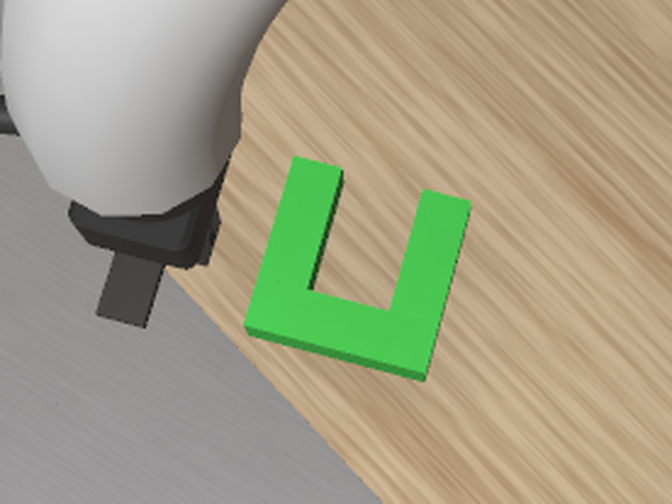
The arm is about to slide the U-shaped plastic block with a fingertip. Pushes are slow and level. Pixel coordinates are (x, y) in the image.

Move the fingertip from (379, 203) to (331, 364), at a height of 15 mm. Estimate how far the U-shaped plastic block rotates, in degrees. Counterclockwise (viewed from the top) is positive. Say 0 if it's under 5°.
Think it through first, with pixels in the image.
In the image, it goes mostly down.
The center of mass is at (356, 280).
The push's line passes through the center of mass.
Pushing down, through the center of mass, slides it with almost no turn.
Answer: 0
